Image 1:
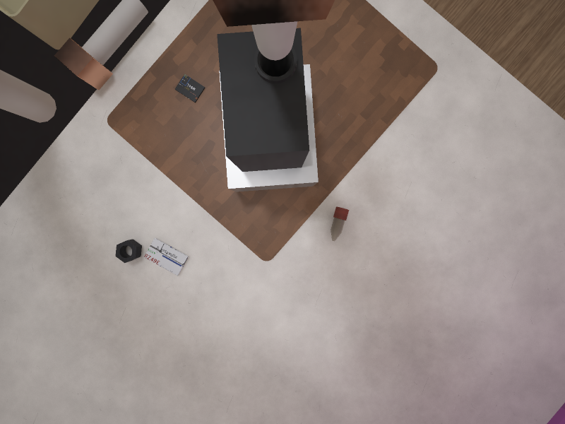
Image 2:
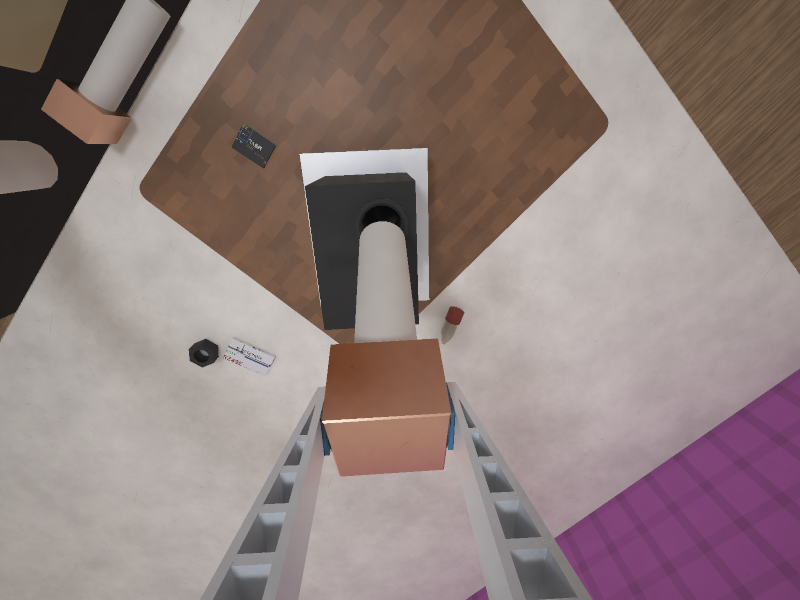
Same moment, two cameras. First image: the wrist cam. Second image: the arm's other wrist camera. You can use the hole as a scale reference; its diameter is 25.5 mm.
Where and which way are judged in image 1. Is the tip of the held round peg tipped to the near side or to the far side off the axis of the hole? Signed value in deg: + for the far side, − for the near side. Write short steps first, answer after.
If it were straight, the held round peg would be seen about 33° from end-on
It's seen about 14° from end-on
Its rear end leans 33 - 14 = 19° to the near side, so its tip points to the far side
Answer: +19
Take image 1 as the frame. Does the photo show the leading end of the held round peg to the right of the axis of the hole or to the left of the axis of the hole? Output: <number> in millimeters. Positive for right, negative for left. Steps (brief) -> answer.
Tip at (274, 38), hole at (275, 59)
Gap along the axis ≈ 28.3 mm
Pushed straight in, it lands at (275, 62)
Its miss has a component of 0.2 px right
Scale that way ≈ 1.28 px/mm
Offset = 0.2 / 1.28 = 0.2 mm
Answer: +0.2
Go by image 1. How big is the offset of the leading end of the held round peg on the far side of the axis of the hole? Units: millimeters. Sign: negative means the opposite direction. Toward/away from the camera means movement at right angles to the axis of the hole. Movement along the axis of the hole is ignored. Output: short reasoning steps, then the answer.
Tip at (274, 38), hole at (275, 59)
Gap along the axis ≈ 28.3 mm
Pushed straight in, it lands at (275, 62)
Its miss has a component of 3.5 px to the near side
Scale that way ≈ 1.29 px/mm
Offset = 3.5 / 1.29 = 2.7 mm
Answer: -2.7
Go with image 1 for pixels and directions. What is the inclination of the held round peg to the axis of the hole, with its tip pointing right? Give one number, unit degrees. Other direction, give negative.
0
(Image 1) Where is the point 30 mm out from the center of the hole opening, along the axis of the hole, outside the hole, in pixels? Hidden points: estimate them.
(274, 33)
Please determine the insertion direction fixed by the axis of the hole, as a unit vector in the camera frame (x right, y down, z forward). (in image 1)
[0.00, -0.01, 1.00]
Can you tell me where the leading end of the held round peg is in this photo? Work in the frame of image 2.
(382, 241)
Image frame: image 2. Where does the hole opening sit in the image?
(381, 226)
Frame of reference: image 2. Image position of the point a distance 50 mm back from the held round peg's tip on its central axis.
(384, 302)
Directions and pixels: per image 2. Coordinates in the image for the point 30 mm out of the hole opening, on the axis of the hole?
(382, 237)
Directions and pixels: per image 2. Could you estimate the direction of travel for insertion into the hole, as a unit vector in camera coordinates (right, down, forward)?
[-0.05, -0.38, 0.92]
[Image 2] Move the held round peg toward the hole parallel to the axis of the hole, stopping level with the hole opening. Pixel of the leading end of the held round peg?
(382, 230)
